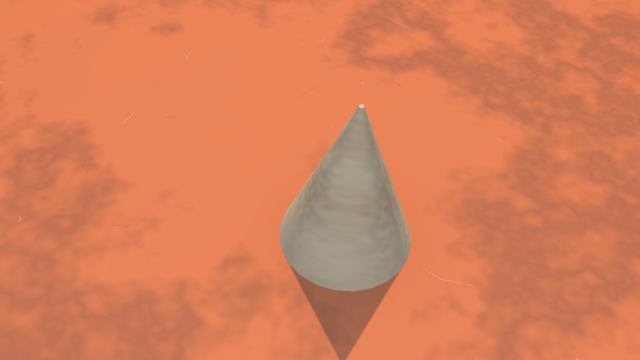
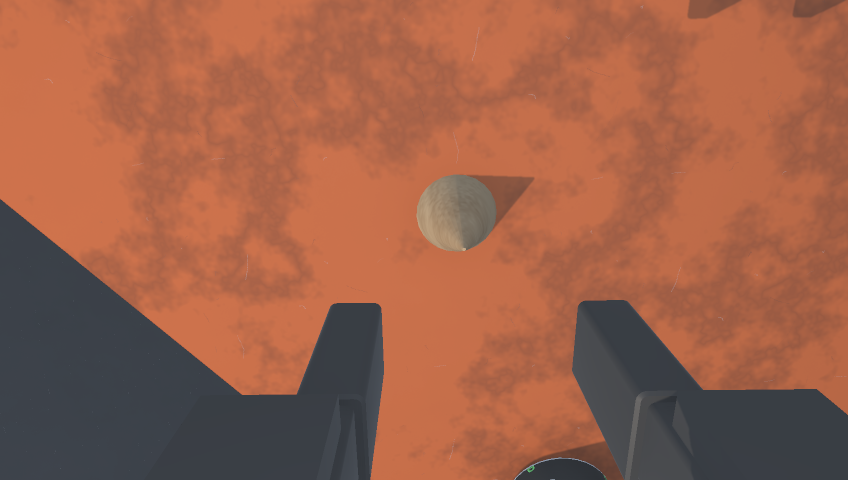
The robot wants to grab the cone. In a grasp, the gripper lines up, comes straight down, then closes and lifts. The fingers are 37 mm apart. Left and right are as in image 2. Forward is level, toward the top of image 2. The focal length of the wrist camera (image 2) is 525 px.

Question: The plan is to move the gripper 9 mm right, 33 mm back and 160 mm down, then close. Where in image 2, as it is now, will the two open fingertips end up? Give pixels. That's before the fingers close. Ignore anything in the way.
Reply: [425, 237] and [499, 237]

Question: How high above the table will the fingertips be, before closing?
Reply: 43 mm

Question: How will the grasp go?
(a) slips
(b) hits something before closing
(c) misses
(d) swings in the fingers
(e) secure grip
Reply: e

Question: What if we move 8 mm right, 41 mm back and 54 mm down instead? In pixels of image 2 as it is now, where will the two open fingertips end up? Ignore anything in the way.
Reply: [425, 369] and [541, 368]

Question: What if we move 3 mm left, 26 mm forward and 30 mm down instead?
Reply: [376, 174] and [535, 172]

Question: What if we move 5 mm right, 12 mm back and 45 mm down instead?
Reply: [412, 296] and [543, 295]
